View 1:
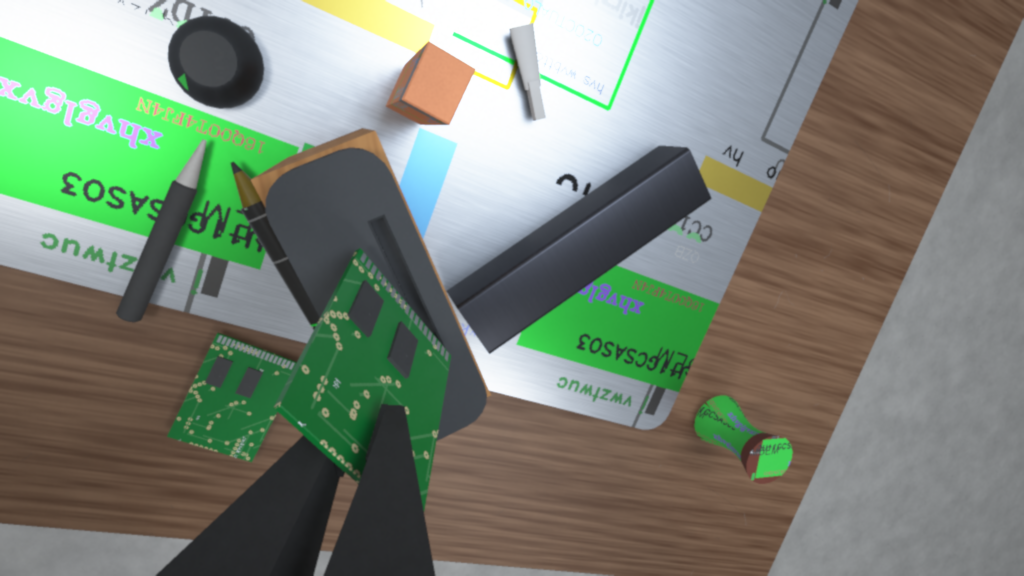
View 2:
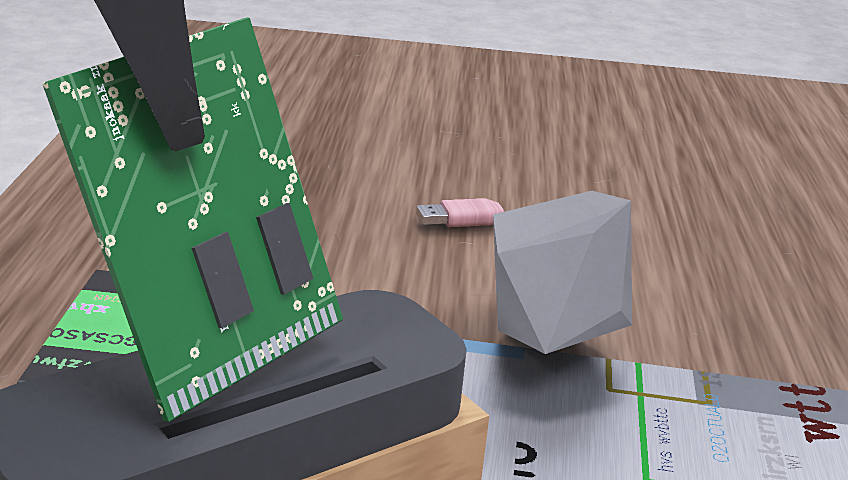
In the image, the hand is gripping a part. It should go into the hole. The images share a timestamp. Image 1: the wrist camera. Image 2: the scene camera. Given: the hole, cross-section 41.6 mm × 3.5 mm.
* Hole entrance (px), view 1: x=409, y=290
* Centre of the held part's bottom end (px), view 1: x=406, y=305
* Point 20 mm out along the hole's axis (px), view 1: x=418, y=312
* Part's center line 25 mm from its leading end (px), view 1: x=387, y=366
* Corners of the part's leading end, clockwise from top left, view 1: x=355, y=250, x=360, y=247, x=451, y=354, x=446, y=357
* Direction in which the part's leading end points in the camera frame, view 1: [0.02, -0.53, 0.85]
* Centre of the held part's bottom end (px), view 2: x=259, y=367
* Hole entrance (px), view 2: x=276, y=394
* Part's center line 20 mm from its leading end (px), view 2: x=223, y=258
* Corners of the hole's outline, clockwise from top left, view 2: x=159, y=424, x=372, y=358, x=382, y=367, x=168, y=436
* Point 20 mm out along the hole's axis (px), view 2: x=279, y=293
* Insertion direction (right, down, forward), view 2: [-0.08, 0.89, 0.44]
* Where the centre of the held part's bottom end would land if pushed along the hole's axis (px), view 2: x=258, y=391
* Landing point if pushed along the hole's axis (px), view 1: x=404, y=300

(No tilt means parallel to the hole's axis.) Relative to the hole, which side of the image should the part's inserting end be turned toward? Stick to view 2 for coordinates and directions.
Left

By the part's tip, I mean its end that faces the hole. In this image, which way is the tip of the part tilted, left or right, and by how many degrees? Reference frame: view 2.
Right, 19 degrees

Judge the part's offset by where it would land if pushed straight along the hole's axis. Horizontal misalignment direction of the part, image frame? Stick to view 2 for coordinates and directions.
left

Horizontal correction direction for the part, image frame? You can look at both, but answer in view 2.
right

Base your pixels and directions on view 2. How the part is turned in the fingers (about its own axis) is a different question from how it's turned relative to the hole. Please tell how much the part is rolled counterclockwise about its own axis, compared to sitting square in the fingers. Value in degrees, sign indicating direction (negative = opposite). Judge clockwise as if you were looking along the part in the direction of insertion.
+32

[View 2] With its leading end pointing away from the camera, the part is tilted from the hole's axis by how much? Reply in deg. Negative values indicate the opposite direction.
-14

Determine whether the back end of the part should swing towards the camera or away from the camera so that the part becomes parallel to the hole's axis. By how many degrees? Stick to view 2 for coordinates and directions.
14° towards

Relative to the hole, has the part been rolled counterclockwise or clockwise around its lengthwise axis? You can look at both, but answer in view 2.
Counterclockwise

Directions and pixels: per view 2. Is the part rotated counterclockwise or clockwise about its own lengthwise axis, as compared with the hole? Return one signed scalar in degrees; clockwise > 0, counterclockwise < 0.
-13

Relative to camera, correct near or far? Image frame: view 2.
Near

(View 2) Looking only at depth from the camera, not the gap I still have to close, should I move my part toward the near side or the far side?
Toward the near side.
